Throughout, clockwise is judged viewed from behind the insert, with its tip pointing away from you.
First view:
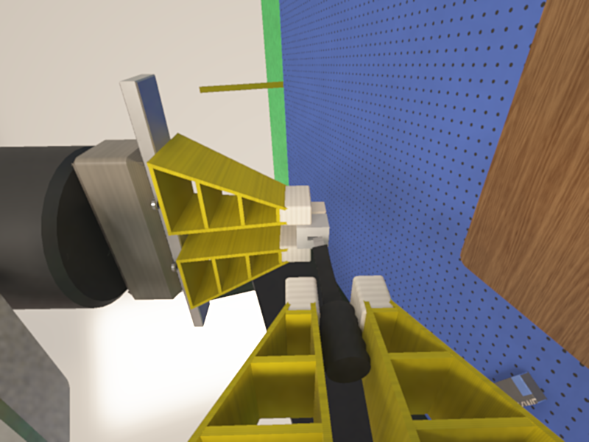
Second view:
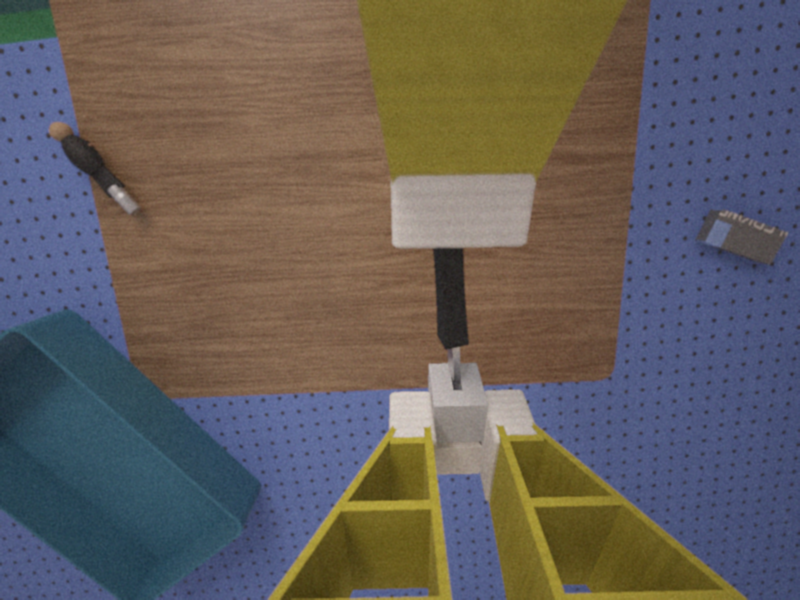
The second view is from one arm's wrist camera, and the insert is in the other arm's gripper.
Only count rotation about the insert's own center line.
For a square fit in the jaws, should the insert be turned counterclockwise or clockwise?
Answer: clockwise
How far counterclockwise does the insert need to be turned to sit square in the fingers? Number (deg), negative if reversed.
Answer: -11.4
